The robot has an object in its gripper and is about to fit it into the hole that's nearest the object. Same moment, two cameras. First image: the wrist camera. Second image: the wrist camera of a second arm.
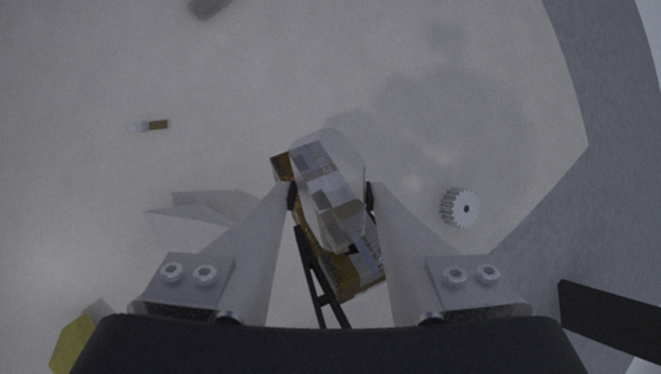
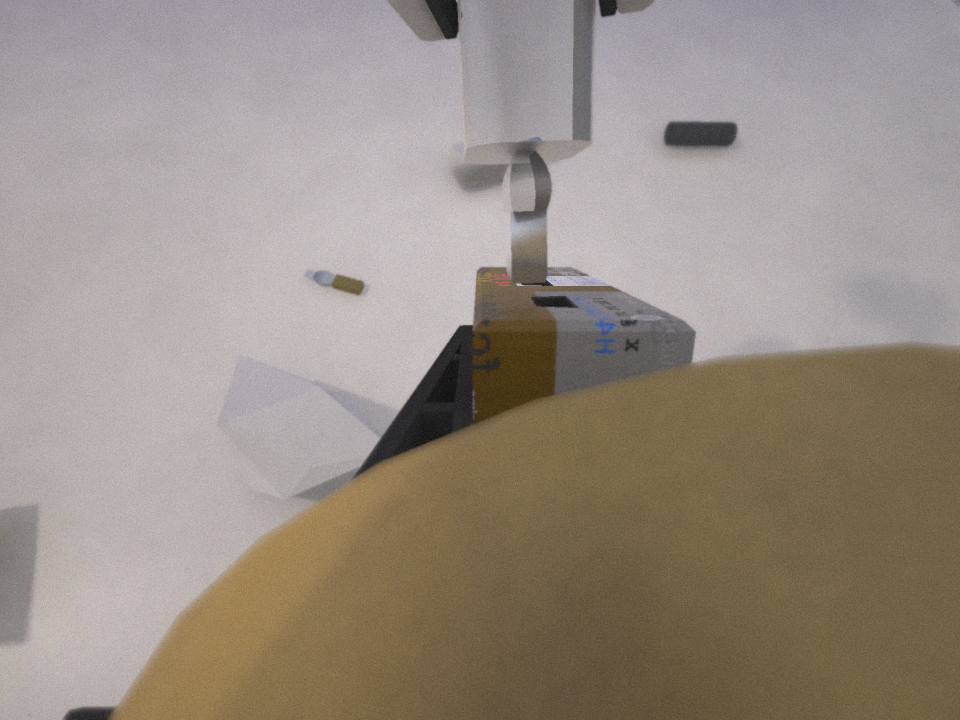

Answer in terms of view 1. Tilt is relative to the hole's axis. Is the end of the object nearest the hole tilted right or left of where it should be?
right
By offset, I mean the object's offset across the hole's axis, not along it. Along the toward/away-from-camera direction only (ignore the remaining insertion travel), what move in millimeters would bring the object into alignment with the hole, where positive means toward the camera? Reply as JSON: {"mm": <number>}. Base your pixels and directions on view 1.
{"mm": -2.5}
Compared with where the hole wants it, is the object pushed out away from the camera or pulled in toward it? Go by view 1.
Pulled in
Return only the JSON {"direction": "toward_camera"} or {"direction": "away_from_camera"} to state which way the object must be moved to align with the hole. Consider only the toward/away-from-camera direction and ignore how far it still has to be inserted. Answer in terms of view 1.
{"direction": "away_from_camera"}
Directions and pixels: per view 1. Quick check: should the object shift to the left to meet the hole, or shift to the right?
It should shift to the right.
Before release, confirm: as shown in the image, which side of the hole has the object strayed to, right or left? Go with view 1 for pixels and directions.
Left
